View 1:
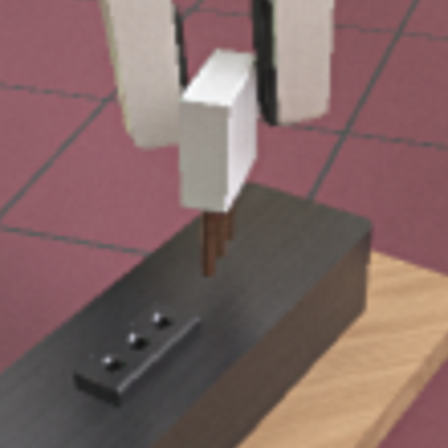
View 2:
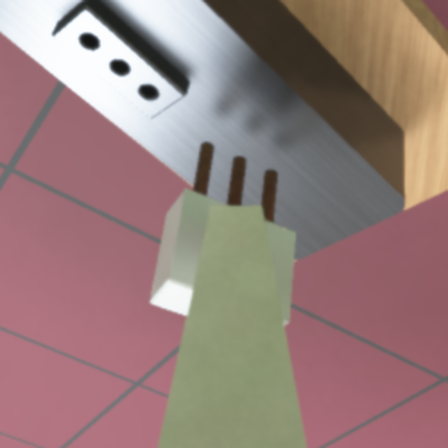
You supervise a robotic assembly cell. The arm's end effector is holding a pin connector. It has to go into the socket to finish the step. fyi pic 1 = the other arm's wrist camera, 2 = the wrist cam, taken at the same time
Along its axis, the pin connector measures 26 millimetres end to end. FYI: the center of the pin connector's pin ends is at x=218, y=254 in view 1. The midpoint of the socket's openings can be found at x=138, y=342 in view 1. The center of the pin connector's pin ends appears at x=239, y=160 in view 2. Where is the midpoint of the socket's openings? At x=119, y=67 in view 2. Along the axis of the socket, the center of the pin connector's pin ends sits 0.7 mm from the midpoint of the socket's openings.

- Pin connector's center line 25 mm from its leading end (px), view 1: x=221, y=78
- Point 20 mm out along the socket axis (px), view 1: x=123, y=203
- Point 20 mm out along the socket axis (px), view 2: x=81, y=176
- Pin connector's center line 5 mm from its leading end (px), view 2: x=236, y=187
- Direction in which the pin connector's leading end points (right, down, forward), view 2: [0.07, -0.79, 0.61]
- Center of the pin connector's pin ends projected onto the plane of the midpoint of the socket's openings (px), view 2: x=240, y=156
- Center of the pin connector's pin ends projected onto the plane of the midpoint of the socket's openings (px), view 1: x=218, y=258

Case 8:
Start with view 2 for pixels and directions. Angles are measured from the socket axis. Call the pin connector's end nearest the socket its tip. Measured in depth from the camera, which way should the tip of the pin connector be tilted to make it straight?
Away from the camera

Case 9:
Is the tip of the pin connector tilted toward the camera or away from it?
toward

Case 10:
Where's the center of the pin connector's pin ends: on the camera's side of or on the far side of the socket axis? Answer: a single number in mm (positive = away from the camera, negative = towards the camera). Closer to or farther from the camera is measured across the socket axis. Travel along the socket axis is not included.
+9.9

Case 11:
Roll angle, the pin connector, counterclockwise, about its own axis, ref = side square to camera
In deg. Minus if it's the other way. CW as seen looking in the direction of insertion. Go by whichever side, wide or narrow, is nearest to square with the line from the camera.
-22

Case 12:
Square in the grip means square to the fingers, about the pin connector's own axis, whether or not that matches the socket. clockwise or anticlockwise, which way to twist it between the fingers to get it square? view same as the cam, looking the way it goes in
anticlockwise

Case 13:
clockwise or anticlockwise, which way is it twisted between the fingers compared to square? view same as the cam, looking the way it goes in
clockwise

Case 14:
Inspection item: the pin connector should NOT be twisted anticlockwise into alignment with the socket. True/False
True

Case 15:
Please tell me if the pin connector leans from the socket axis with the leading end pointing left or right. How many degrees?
Left, 2 degrees

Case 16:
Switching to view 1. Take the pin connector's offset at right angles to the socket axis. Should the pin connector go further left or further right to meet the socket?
left

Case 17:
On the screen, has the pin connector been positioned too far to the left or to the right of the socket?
It has been positioned too far to the right.

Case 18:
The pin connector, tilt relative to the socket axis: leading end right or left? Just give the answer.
Left

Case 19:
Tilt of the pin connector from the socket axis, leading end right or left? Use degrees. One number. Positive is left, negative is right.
+3
